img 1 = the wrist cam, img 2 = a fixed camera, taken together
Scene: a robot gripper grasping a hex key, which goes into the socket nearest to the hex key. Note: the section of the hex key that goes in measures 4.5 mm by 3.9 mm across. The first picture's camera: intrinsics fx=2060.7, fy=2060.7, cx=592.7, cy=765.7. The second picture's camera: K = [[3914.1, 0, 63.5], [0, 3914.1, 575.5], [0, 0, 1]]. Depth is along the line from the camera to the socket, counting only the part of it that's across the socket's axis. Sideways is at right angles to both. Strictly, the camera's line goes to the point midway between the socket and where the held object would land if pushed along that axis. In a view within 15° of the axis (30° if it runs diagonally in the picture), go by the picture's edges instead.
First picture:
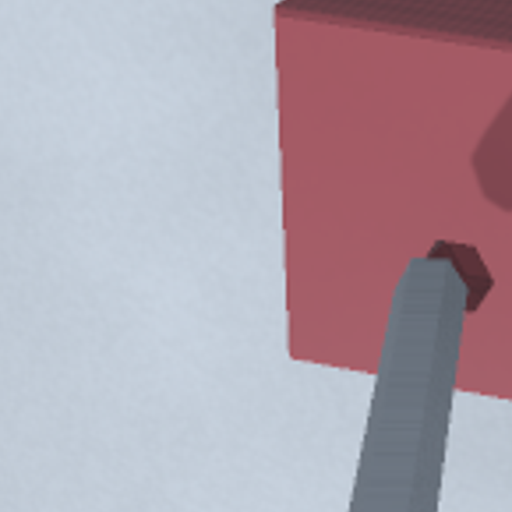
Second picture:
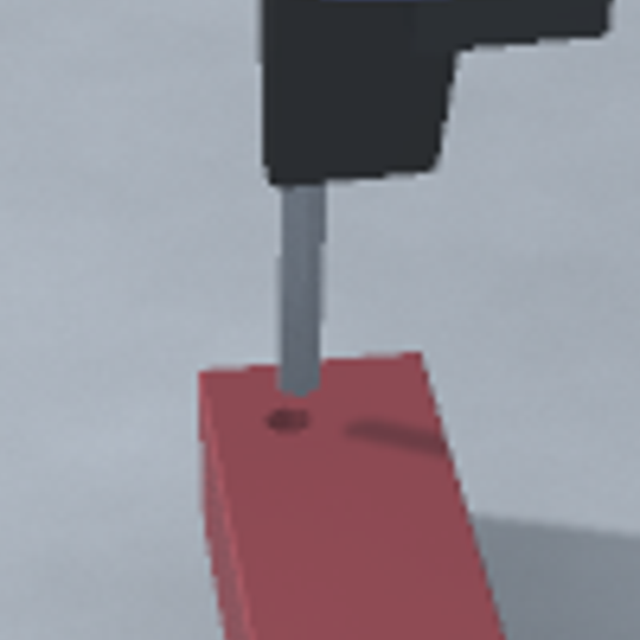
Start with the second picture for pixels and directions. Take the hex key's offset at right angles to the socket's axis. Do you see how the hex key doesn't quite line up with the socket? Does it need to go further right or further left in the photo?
It needs to go further left.
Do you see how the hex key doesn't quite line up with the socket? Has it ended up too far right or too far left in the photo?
It's ended up too far right.
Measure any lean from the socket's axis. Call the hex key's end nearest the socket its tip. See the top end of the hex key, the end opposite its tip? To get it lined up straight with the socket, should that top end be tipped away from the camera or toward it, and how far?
Away from the camera, 17 degrees.
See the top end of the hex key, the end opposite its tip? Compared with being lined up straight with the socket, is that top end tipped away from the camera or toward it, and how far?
Toward the camera, 17 degrees.
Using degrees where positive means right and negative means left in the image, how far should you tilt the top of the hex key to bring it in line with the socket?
-2°
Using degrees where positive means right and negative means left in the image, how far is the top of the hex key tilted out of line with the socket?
2°
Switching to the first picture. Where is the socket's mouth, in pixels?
[455, 276]
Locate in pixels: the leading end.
[431, 287]
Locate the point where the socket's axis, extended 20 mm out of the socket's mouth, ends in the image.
[333, 412]
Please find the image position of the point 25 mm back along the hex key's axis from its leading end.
[398, 481]
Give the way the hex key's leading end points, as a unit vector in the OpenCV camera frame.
[0.01, -0.59, 0.80]
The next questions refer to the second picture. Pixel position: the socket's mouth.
[289, 420]
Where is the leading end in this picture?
[297, 383]
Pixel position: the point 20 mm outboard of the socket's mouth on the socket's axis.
[283, 244]
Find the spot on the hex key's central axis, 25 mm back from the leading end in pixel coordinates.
[303, 202]
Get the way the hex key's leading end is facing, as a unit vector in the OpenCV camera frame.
[0.02, 0.65, 0.76]
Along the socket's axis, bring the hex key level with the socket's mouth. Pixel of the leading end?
[298, 419]
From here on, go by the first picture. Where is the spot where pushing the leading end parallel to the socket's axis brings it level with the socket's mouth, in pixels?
[454, 261]
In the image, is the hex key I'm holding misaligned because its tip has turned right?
No
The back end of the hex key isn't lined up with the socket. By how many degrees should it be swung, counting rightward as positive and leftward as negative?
-13°
